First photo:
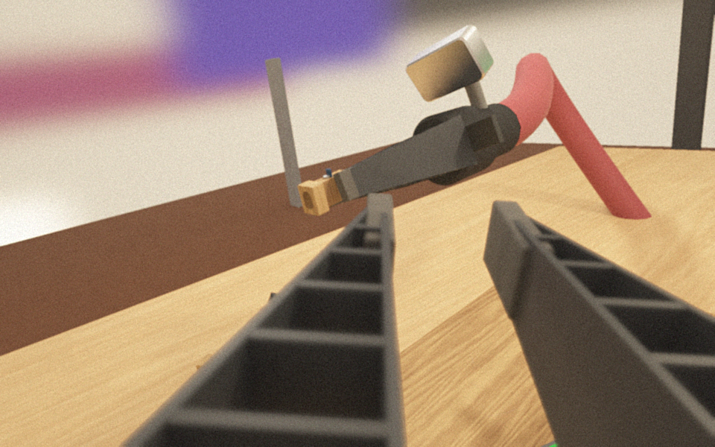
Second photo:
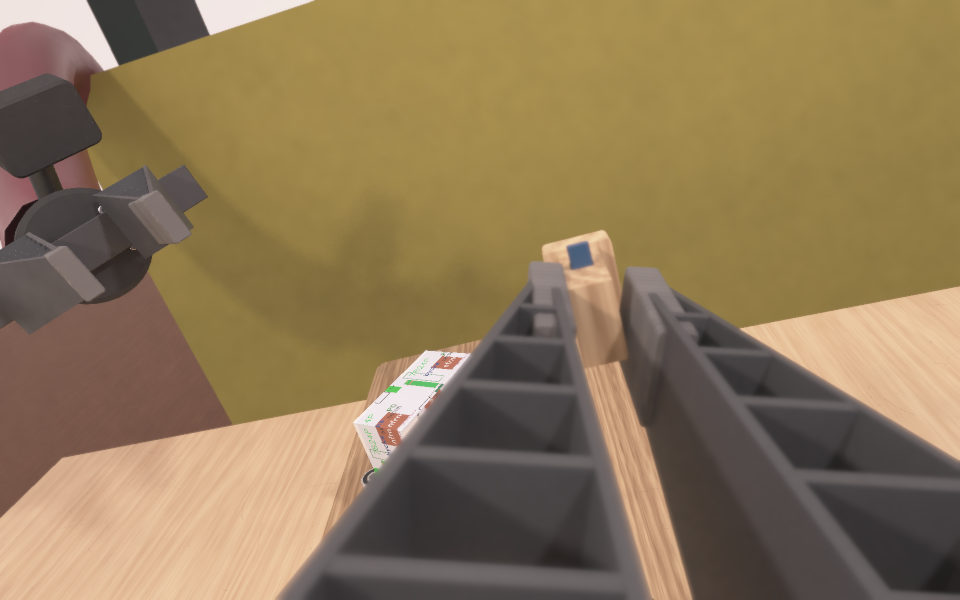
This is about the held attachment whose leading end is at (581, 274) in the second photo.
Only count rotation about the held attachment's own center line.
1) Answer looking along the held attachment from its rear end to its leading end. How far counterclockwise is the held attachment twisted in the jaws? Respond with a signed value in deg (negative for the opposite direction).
18
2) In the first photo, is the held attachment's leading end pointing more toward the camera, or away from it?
toward
